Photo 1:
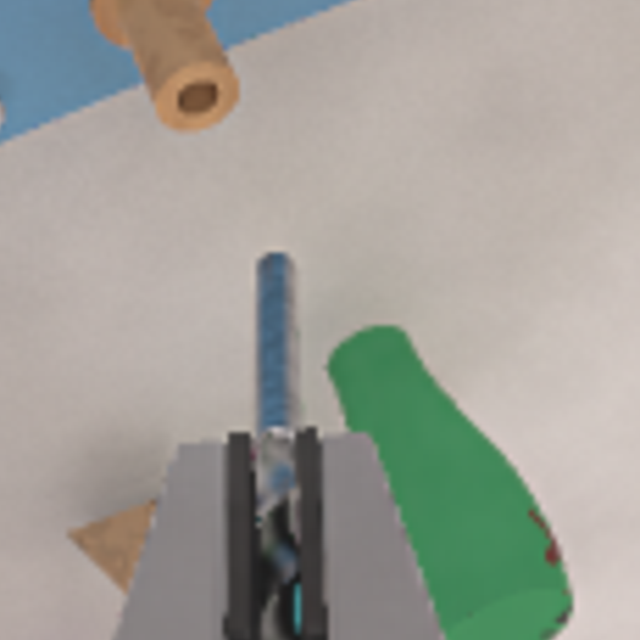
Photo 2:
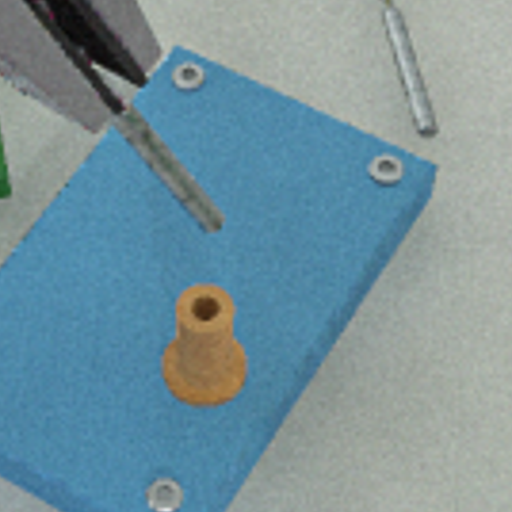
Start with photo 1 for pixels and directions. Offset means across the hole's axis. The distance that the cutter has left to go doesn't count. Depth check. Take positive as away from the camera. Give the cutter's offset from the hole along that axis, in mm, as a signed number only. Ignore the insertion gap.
+1.0
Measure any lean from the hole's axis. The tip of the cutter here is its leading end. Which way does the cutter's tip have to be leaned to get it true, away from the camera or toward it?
Toward
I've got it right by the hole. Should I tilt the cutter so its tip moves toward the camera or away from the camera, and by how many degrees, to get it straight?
Tip toward the camera, 24°
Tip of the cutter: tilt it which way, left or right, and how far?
11° to the left
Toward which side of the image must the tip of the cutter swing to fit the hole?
Left
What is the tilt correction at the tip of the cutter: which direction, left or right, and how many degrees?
Left, 11°
